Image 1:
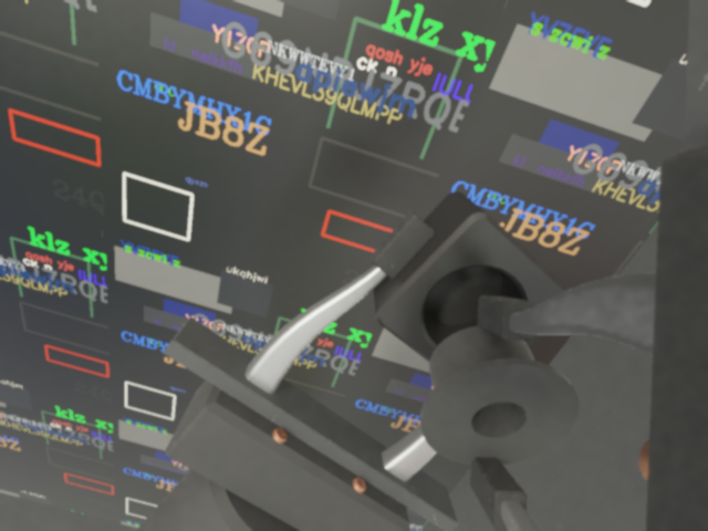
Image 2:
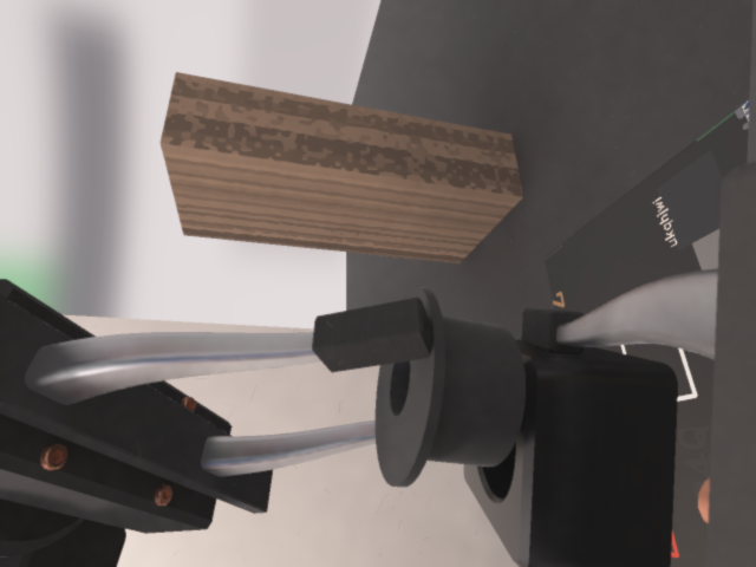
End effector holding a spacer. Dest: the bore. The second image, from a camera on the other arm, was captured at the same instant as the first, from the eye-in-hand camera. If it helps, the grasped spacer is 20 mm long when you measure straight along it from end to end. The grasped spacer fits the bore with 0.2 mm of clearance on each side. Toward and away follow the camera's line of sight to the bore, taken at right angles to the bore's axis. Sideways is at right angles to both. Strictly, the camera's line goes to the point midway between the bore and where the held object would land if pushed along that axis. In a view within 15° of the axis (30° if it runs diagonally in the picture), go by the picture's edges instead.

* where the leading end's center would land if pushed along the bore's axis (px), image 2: (507, 393)
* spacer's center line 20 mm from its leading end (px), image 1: (498, 419)
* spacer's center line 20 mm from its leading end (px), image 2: (400, 381)
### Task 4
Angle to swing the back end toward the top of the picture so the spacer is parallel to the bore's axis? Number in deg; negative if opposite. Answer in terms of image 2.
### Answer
-4.4
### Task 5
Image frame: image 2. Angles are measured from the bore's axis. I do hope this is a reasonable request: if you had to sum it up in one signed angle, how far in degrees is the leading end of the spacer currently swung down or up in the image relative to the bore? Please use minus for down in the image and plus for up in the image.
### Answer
-4.4°
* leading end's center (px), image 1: (478, 363)
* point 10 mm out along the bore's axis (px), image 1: (484, 332)
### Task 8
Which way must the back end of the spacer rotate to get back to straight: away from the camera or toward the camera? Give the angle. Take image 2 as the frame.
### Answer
Away from the camera, 9.5°
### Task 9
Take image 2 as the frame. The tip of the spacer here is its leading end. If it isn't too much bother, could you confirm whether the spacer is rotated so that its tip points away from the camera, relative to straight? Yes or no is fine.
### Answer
Yes
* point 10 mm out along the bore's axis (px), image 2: (449, 427)
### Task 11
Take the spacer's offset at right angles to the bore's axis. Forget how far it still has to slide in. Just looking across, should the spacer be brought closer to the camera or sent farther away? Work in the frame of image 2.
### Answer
farther away
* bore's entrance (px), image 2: (491, 428)
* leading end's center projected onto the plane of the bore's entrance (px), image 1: (474, 355)
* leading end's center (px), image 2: (488, 393)
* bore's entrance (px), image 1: (474, 314)
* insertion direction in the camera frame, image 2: [1.00, 0.06, 0.06]
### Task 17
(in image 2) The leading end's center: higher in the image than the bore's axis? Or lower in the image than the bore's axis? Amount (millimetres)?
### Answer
higher, 7.8 mm
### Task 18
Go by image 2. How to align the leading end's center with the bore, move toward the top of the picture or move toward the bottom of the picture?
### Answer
down
